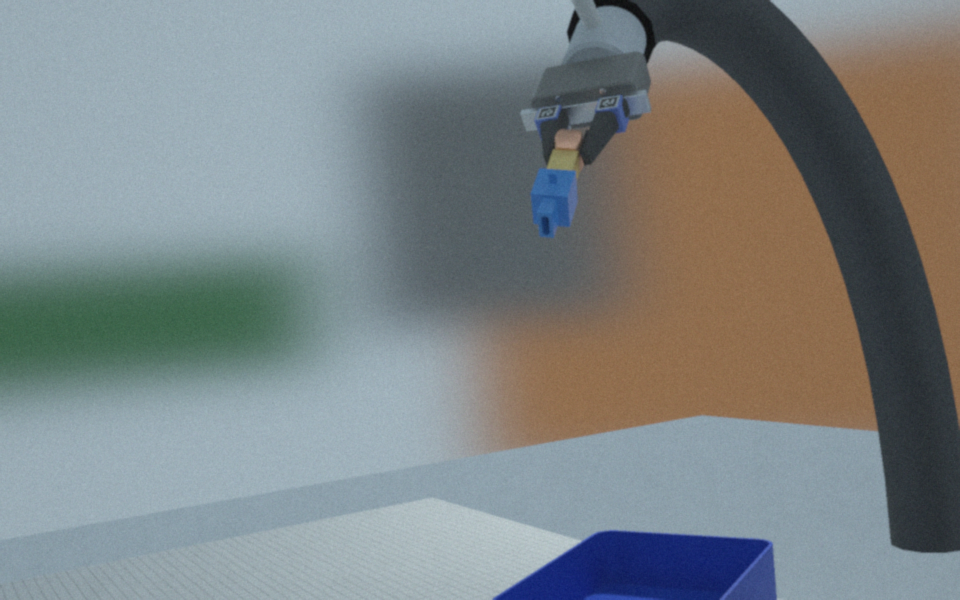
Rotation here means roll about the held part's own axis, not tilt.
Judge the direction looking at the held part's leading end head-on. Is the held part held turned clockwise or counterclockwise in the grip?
Clockwise

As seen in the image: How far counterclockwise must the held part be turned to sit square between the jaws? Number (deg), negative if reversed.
14

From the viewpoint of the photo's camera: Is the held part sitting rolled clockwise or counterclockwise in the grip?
Clockwise

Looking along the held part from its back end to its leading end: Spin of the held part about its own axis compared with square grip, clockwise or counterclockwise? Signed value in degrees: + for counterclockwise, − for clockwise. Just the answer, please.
14
